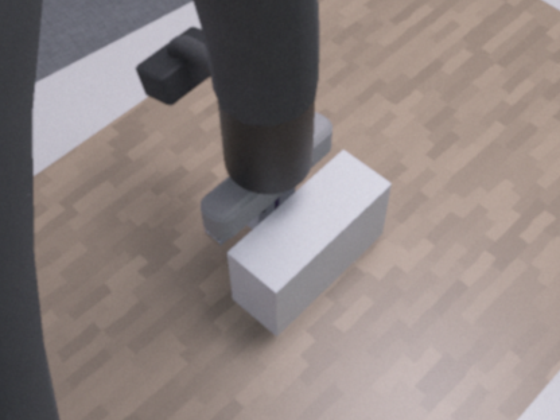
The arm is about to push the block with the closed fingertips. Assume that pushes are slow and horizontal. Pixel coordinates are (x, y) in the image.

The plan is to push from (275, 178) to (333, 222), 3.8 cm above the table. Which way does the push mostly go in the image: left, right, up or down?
right

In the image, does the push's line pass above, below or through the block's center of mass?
Above it

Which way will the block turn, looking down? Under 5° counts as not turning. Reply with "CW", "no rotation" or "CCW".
CW
